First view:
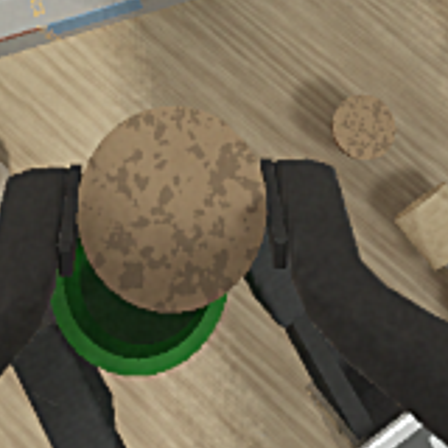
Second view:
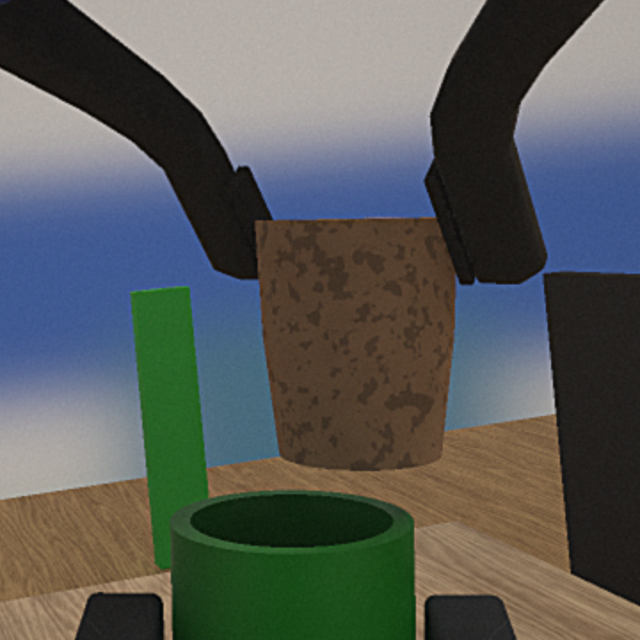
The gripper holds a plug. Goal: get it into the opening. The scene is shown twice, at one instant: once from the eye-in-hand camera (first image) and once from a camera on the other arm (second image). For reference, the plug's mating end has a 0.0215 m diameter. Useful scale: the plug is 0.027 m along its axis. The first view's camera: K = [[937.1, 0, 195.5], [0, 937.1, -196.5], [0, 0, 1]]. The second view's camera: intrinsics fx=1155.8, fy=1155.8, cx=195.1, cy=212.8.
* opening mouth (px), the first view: (139, 271)
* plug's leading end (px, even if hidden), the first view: (172, 215)
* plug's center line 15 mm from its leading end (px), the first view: (172, 209)
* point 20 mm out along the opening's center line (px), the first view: (134, 272)
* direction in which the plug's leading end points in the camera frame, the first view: [-0.02, 0.44, 0.90]
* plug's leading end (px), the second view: (359, 453)
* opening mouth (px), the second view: (290, 518)
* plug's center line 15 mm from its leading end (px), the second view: (357, 321)
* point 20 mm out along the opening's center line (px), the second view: (287, 338)
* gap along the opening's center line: 6.5 mm
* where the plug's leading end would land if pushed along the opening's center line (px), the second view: (360, 510)
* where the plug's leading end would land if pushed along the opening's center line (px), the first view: (172, 217)
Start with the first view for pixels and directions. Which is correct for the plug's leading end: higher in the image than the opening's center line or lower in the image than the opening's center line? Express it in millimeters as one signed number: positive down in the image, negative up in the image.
-7.3
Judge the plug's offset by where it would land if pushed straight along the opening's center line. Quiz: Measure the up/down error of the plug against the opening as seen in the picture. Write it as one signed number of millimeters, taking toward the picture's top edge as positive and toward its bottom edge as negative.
+7.3 mm
